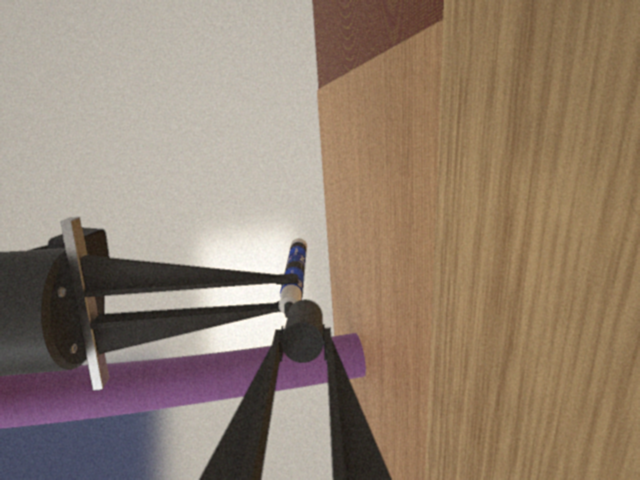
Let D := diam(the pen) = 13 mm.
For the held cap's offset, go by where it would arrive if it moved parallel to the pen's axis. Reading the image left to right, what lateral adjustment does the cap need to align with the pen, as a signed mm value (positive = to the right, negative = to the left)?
-9.3 mm
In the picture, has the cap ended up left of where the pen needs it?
No
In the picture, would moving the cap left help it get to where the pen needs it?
Yes
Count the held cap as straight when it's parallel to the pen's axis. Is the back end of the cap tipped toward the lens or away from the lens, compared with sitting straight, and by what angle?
Toward the lens, 8°
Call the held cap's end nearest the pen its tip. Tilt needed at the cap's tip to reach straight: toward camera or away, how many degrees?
Toward, 8°
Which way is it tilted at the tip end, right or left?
right
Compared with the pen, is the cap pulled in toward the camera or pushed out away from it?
Pulled in
